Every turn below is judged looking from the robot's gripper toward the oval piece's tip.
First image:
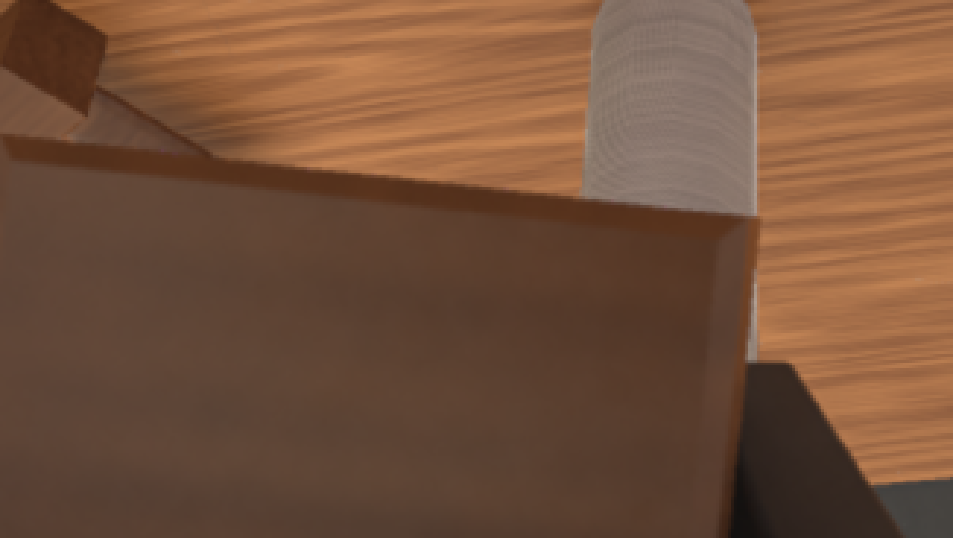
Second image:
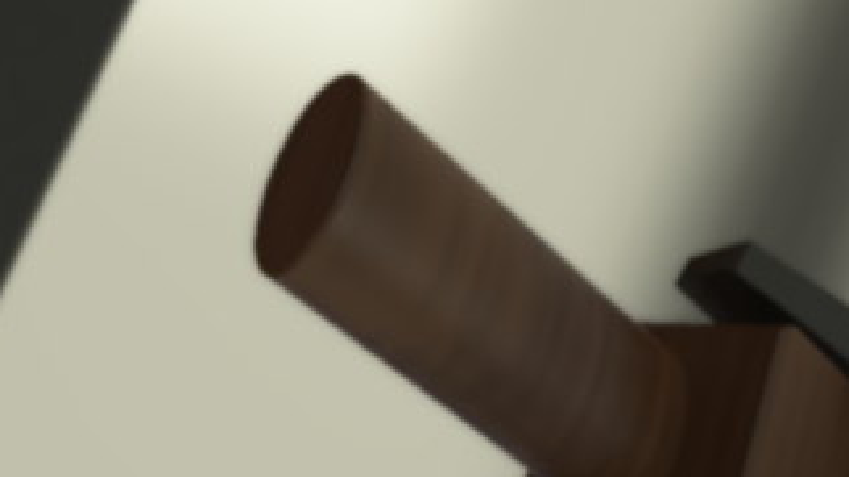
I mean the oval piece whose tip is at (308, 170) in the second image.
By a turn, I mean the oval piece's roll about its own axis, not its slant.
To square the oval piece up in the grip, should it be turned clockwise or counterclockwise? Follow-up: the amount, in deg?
6° counterclockwise
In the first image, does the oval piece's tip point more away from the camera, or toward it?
away
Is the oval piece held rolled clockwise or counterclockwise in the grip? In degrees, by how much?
6° clockwise
